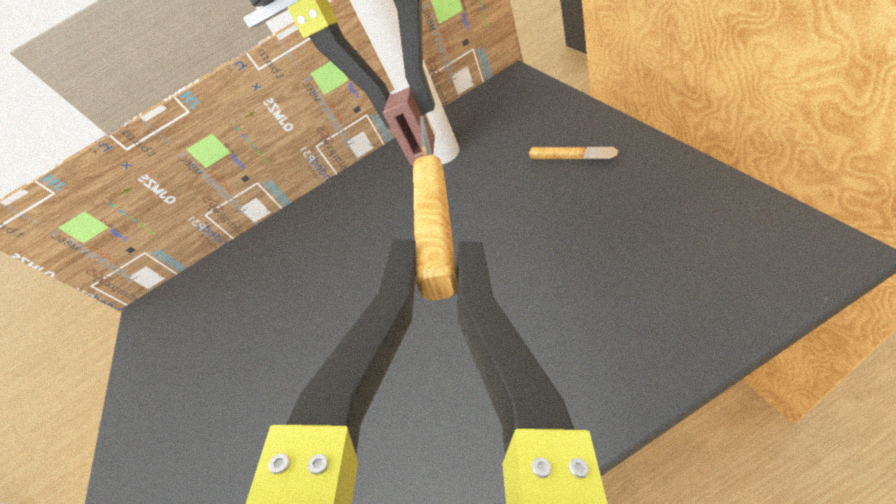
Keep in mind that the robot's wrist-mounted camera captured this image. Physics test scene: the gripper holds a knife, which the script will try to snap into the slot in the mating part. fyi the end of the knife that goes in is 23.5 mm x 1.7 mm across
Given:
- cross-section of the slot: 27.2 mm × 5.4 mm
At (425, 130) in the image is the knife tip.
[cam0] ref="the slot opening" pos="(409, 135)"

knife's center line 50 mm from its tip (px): (429, 174)

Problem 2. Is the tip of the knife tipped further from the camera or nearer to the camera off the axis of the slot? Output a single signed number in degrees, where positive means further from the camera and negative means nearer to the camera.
1
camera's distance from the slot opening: 26.1 cm

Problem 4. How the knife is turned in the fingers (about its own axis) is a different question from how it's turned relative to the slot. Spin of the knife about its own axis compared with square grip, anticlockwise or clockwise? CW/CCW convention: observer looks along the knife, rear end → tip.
anticlockwise

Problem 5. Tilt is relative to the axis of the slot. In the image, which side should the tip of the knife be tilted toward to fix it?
Right

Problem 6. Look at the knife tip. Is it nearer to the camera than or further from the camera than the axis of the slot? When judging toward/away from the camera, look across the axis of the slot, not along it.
nearer

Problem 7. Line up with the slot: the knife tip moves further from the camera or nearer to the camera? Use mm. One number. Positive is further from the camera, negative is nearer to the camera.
12.7
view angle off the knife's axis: 24 degrees
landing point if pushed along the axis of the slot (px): (427, 119)

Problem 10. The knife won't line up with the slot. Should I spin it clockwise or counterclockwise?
Spin it 12° counterclockwise.

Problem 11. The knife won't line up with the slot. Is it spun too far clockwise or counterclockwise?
It's spun 12° too far clockwise.
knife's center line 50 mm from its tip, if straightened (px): (419, 174)

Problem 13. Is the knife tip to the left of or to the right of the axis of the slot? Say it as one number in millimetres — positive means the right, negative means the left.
9.2

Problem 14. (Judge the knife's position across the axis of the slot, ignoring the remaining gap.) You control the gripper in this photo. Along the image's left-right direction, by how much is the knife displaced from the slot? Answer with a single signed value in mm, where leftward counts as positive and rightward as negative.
-9.2 mm
